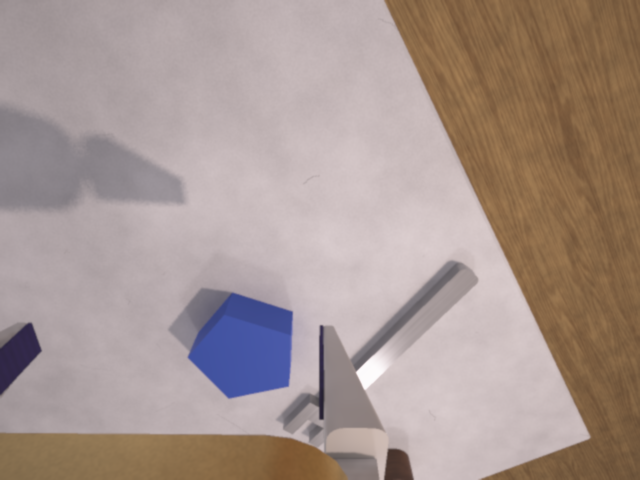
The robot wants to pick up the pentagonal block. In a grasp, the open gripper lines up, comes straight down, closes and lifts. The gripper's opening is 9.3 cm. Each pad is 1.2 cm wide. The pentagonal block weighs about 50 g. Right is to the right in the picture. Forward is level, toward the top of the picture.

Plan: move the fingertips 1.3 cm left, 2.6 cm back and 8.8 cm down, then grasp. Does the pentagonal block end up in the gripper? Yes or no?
No

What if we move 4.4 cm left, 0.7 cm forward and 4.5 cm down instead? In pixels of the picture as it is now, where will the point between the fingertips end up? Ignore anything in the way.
(107, 257)

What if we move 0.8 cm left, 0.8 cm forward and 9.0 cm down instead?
(215, 215)

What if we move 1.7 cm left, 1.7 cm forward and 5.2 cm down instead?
(171, 228)

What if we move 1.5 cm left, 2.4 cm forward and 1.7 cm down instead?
(139, 251)

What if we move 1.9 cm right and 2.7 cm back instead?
(242, 397)

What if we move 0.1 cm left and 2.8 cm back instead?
(189, 400)

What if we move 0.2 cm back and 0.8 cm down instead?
(186, 327)

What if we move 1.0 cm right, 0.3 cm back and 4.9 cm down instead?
(237, 271)
